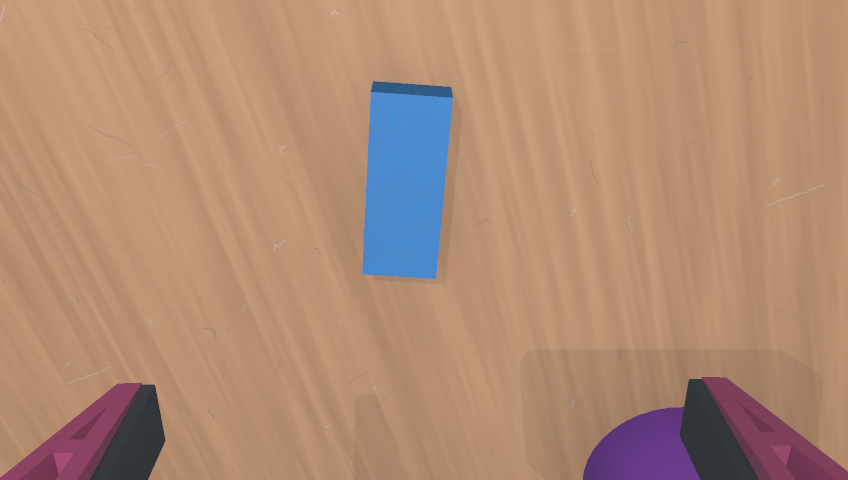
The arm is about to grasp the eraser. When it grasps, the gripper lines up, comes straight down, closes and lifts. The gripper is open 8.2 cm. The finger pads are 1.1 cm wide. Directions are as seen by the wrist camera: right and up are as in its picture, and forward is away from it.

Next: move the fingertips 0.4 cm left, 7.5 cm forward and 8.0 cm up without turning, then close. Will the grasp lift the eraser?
No

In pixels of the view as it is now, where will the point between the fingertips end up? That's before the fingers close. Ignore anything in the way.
(405, 29)

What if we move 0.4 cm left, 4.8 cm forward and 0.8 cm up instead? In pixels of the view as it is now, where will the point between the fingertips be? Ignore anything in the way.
(402, 323)

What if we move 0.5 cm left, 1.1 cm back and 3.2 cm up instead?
(384, 203)

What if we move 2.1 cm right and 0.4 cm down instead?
(553, 434)
